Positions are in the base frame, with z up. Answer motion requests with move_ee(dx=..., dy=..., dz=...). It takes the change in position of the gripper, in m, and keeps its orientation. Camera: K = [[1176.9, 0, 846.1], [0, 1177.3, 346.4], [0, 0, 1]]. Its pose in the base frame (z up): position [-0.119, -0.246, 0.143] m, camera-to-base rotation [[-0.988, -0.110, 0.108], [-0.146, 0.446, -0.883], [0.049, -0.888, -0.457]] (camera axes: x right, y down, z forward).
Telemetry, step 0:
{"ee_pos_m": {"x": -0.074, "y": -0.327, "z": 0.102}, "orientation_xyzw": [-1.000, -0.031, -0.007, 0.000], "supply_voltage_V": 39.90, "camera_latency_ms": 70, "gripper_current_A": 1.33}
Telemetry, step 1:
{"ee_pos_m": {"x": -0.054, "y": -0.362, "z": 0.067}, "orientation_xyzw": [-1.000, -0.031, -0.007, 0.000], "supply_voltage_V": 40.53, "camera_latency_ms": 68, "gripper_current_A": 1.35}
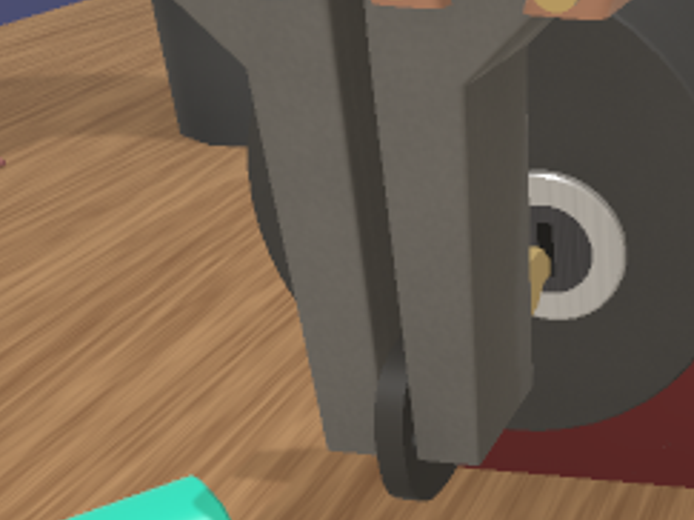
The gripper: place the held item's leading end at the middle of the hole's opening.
move_ee(dx=0.000, dy=-0.002, dz=0.002)

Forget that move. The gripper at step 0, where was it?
{"x": -0.074, "y": -0.327, "z": 0.102}

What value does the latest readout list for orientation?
[-1.000, -0.031, -0.007, 0.000]
